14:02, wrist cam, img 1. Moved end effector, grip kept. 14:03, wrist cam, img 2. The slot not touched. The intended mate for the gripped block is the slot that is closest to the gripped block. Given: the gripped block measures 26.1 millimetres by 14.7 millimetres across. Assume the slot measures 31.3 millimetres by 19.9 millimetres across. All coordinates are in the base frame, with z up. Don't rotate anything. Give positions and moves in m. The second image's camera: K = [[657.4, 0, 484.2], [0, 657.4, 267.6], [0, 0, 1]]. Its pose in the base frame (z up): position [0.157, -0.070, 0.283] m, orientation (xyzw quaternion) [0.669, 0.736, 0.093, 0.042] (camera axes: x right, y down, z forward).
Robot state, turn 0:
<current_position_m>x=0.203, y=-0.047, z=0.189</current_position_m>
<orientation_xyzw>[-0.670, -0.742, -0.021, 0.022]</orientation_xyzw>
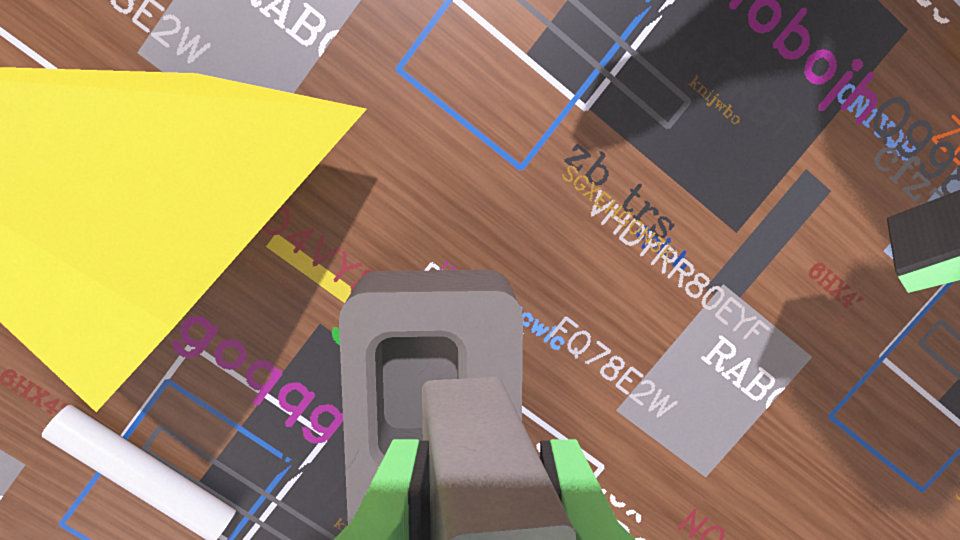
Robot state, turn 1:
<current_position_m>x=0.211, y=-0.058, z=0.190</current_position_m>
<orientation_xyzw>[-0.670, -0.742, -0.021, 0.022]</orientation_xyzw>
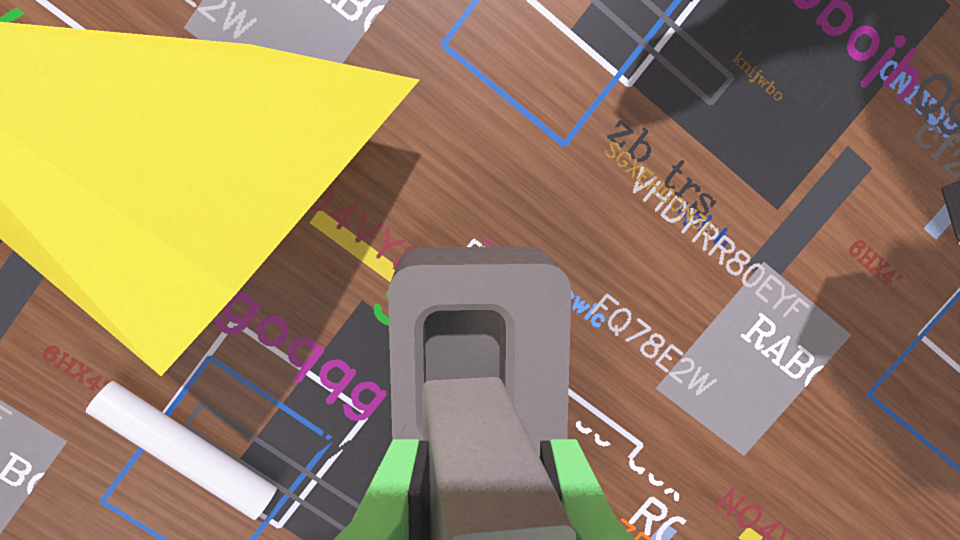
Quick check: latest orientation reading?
[-0.670, -0.742, -0.021, 0.022]
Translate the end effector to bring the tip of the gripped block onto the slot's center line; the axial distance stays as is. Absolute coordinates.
x=0.211, y=-0.056, z=0.190
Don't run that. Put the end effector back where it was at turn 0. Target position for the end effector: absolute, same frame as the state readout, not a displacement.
x=0.203, y=-0.047, z=0.189
